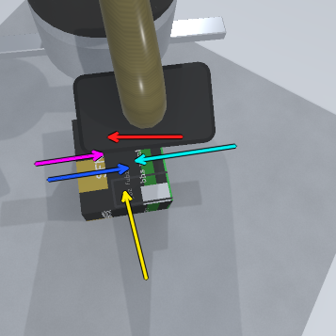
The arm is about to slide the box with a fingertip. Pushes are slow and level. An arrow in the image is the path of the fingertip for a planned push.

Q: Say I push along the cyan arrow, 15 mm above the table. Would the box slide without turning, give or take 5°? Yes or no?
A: Yes
